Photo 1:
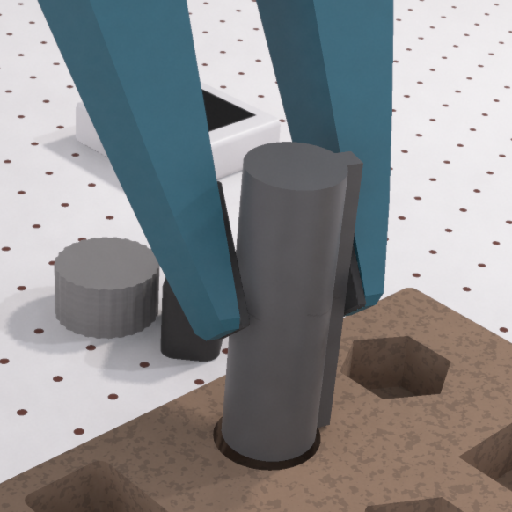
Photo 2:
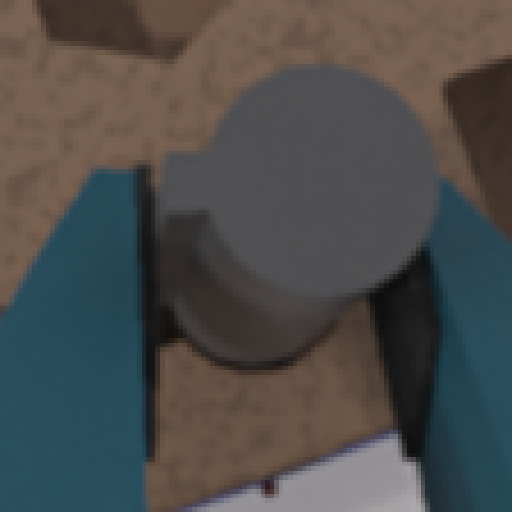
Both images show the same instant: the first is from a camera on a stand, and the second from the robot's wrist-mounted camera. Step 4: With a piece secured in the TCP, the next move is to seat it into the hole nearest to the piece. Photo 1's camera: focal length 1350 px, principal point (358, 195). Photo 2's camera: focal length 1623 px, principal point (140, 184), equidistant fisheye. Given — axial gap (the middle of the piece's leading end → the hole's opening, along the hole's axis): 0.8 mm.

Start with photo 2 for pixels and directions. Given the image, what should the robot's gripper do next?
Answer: Twist the piece 18 degrees counterclockwise, as seen from its upper end. Then push it straight in.
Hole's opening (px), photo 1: (267, 435)
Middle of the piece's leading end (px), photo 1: (268, 430)
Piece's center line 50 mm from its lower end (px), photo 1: (290, 217)
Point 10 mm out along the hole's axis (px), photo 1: (270, 395)
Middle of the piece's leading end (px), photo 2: (251, 283)
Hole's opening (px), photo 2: (254, 280)
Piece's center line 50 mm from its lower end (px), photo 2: (305, 203)
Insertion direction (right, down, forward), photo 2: [-0.04, 0.18, 0.98]
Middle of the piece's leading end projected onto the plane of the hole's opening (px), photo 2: (250, 284)
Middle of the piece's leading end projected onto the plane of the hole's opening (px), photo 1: (268, 434)
